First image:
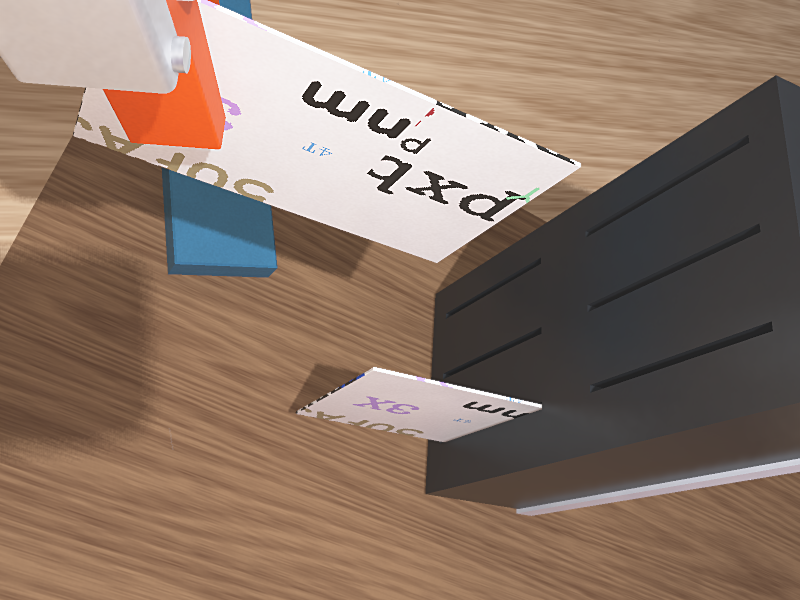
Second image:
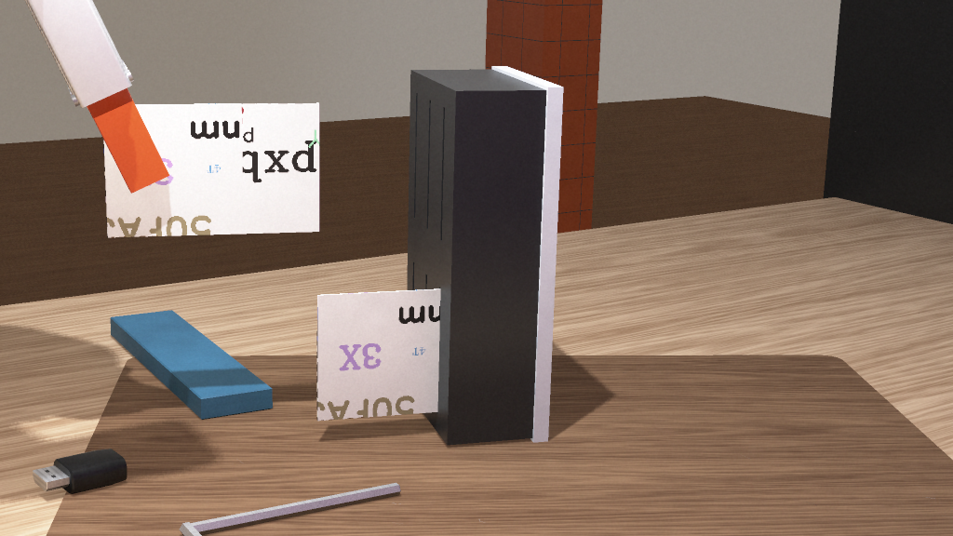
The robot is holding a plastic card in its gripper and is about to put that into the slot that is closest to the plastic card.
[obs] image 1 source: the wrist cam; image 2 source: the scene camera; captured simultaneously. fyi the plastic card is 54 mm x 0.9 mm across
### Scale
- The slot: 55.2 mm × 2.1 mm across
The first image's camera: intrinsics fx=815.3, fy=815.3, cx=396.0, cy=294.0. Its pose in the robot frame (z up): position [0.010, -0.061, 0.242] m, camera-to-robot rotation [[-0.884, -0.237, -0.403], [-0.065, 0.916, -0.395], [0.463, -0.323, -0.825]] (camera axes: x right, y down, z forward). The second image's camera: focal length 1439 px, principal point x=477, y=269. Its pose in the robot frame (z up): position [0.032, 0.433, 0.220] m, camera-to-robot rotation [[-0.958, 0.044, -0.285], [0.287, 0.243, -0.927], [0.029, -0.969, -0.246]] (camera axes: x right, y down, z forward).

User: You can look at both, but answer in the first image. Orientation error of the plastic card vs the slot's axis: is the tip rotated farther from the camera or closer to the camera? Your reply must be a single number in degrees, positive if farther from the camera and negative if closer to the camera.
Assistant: -2
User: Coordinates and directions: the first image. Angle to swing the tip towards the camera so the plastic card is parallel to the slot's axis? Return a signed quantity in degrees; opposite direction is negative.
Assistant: -2
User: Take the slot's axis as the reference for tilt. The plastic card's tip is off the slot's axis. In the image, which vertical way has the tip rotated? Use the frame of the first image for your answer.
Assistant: Down
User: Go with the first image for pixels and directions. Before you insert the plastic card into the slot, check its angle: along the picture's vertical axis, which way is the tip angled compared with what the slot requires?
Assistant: Down
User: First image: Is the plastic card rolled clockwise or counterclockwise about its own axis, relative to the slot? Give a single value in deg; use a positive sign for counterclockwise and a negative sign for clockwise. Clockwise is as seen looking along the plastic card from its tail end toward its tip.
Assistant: -2
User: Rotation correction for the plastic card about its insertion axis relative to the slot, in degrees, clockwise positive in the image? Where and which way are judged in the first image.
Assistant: -2
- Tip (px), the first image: x=500, y=219
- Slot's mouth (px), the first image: x=663, y=272
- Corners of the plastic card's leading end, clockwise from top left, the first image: x=440, y=258, x=576, y=166, x=576, y=170, x=440, y=261
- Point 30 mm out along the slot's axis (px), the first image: x=562, y=239
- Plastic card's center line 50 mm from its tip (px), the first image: x=283, y=136
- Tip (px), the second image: x=319, y=168
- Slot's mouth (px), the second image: x=428, y=165
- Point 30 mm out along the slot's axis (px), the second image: x=359, y=166
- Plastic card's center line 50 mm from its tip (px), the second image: x=196, y=170
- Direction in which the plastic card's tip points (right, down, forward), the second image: [0.97, -0.03, 0.23]
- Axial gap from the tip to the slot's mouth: 46.7 mm
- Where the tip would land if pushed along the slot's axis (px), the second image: x=428, y=165
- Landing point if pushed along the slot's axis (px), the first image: x=663, y=273
